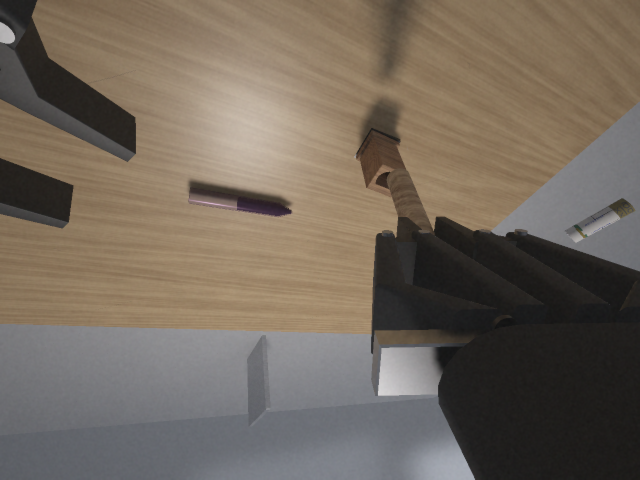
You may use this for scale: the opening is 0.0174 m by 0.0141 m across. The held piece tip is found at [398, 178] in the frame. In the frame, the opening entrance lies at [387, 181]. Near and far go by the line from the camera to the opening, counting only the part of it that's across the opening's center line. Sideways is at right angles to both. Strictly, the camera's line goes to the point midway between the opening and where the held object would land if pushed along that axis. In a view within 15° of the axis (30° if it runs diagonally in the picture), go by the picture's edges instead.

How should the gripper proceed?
Roll the held piece 24.2° clockwise, as seen from its rear end. Shift the held piece 7.9 mm left and 15.4 mm farther from the camera. Then slide it straight in.
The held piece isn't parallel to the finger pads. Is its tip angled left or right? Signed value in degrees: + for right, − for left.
-0.1
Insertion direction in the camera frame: [-0.03, -0.72, 0.70]
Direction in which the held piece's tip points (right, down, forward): [-0.03, -0.72, 0.70]
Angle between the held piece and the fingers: 26.2°
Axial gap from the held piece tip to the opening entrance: 21.9 mm
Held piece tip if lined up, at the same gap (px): [392, 199]
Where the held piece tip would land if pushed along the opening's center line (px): [391, 161]
